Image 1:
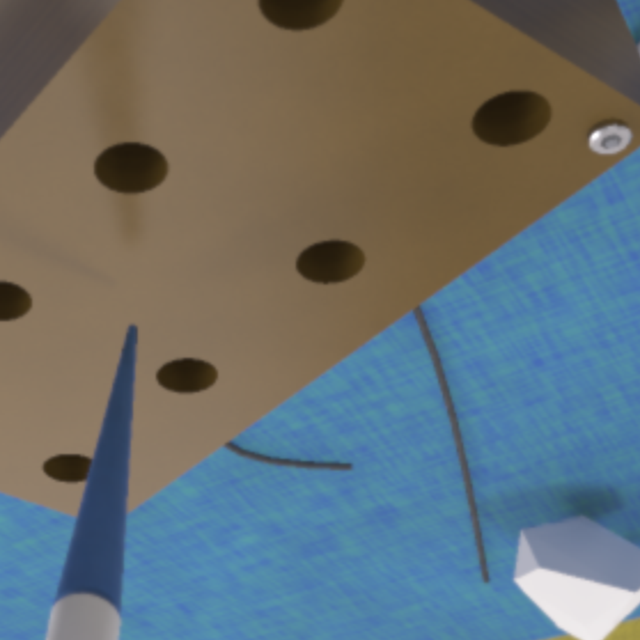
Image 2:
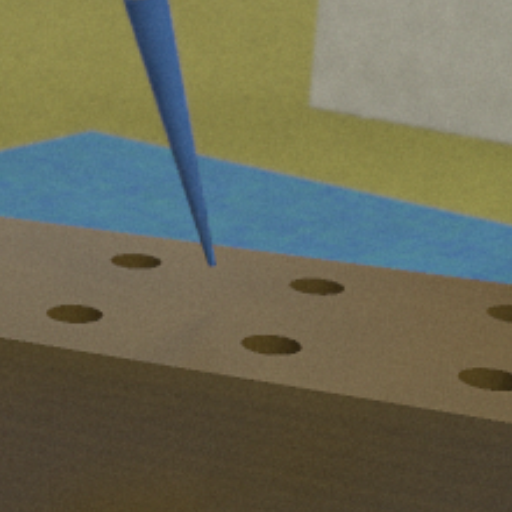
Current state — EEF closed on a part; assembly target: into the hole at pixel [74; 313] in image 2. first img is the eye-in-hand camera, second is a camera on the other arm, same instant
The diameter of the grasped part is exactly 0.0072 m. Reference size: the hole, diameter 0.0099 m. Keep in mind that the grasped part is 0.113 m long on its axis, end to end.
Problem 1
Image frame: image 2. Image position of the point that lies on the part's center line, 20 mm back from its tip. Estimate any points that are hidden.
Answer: (187, 164)

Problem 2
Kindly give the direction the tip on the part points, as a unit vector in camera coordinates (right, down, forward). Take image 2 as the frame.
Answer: [0.31, 0.84, 0.44]

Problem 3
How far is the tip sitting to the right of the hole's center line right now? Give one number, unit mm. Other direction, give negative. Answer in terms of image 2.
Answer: 23

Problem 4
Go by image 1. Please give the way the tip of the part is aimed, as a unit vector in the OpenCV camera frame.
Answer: [0.10, -0.45, 0.89]

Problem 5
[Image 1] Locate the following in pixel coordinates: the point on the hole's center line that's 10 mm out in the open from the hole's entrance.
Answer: (131, 226)

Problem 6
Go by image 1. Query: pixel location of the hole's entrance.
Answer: (131, 168)

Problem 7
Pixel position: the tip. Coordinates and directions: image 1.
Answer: (132, 328)

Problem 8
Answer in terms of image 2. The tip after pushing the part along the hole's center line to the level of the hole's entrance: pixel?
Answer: (209, 307)

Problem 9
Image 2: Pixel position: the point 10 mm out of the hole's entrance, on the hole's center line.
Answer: (77, 259)

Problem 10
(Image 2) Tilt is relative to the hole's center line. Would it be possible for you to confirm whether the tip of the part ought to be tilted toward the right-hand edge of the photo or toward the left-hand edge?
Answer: It ought to be tilted toward the left-hand edge.

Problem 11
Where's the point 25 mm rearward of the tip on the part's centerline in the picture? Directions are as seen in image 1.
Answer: (113, 445)

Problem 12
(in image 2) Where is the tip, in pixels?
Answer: (212, 264)

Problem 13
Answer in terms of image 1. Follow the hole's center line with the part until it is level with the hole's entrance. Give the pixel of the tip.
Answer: (132, 284)

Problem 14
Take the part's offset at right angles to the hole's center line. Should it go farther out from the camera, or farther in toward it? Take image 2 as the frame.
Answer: Farther in toward the camera, 8 mm.

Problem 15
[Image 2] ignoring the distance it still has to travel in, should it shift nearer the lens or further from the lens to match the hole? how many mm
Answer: nearer the lens, 8 mm

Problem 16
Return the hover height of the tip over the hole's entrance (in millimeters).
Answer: 8

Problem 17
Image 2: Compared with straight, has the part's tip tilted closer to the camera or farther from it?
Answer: Farther from the camera.

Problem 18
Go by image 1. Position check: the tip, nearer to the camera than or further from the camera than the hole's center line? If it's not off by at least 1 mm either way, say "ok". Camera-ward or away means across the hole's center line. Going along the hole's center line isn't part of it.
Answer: Further

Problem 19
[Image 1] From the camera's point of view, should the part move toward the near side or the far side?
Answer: Toward the near side.
